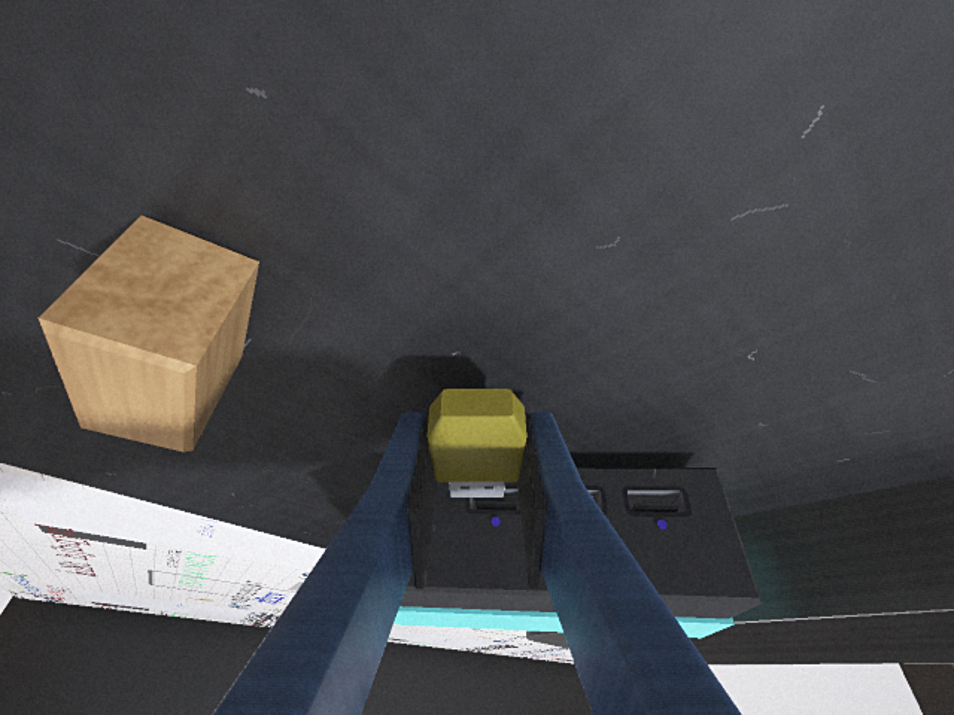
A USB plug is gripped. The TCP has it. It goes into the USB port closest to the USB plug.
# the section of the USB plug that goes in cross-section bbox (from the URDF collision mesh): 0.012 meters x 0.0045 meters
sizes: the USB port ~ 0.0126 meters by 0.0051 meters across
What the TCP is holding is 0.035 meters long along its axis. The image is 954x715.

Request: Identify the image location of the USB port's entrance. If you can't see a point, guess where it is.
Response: (496, 499)

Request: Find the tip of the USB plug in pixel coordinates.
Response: (476, 488)

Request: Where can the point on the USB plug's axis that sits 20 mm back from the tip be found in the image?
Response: (476, 446)

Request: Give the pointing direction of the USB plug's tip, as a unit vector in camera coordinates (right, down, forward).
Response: [0.00, 0.64, 0.77]

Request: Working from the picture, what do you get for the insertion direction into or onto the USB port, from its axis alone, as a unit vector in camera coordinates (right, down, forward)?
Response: [0.09, 0.64, 0.76]

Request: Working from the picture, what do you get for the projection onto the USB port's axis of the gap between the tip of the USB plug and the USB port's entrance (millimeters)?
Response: 7.0

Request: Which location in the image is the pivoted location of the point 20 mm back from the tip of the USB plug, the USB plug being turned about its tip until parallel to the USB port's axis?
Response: (467, 446)

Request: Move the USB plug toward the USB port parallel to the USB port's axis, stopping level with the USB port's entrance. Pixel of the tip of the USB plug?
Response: (479, 499)

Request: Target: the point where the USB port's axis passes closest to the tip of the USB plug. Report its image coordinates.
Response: (494, 487)

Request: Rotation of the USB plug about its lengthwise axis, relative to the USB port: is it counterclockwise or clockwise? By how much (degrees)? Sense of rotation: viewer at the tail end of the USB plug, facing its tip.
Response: 3° counterclockwise

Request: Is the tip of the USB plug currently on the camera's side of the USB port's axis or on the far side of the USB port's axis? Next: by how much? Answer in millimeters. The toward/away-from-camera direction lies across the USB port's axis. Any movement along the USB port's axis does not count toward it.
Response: 0.7 mm to the far side

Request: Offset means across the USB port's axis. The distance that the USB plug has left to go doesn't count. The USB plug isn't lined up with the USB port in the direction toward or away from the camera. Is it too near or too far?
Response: Too far

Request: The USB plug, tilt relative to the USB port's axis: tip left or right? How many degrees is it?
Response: 5° left

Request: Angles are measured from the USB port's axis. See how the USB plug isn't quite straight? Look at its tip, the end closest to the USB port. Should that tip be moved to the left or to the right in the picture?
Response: Right
